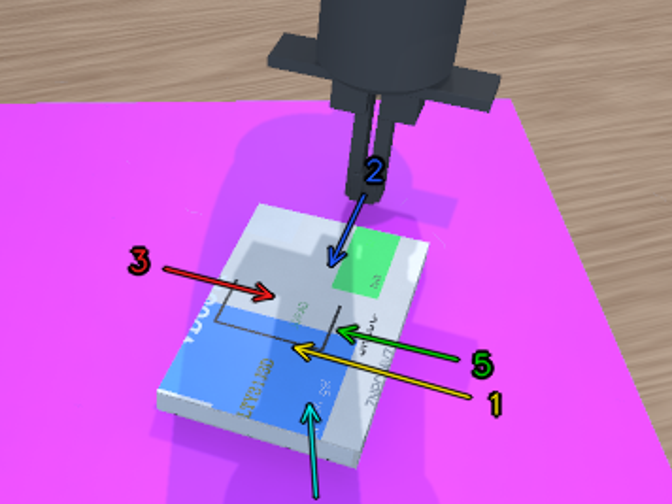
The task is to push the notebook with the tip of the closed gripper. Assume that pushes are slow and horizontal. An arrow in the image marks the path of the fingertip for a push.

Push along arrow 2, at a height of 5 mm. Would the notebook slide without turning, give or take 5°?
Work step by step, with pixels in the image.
The push goes from (364, 194) to (331, 264).
In the image, it goes mostly down.
The center of mass is at (302, 320).
The push's line passes through the center of mass.
Pushing down, through the center of mass, slides it with almost no turn.
Answer: Yes
